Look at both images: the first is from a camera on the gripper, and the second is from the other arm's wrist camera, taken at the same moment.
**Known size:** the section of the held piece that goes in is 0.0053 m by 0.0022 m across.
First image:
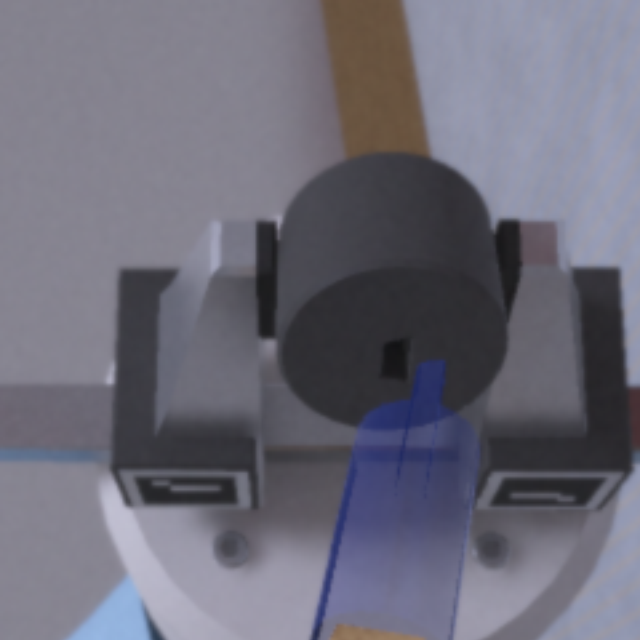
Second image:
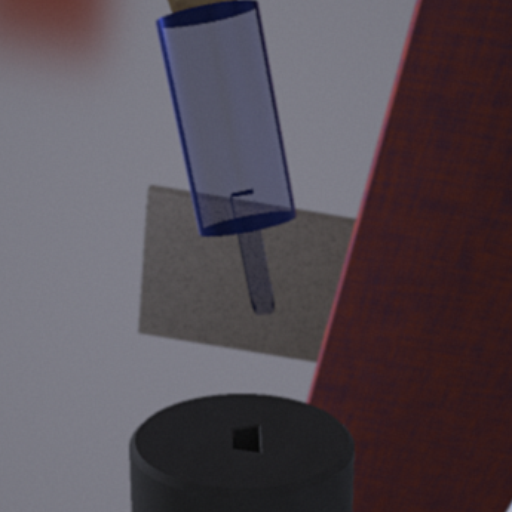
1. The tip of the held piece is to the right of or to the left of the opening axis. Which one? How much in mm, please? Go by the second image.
Right, 2 mm
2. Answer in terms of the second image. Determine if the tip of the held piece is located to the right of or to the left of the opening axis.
Right
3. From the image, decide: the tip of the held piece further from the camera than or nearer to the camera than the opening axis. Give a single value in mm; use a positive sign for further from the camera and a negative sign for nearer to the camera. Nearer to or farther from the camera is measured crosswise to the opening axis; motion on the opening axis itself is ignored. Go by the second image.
8
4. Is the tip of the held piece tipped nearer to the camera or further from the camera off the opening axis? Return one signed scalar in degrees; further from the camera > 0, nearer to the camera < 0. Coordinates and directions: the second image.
-0.3
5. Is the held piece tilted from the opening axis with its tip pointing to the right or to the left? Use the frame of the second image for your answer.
Right
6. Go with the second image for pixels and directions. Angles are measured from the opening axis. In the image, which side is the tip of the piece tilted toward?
Right
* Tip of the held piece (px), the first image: (430, 377)
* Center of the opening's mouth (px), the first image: (395, 360)
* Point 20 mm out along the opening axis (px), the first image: (407, 529)
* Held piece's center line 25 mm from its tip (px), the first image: (385, 619)
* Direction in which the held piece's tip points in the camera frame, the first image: [0.22, -0.75, 0.62]
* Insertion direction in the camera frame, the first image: [0.03, -0.77, 0.64]
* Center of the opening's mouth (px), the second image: (246, 438)
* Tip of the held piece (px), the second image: (264, 309)
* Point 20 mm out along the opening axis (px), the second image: (246, 225)
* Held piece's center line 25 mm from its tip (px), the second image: (215, 56)
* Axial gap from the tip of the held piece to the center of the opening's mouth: 10 mm
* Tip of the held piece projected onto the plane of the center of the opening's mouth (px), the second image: (263, 404)
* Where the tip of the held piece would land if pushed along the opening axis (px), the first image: (423, 295)
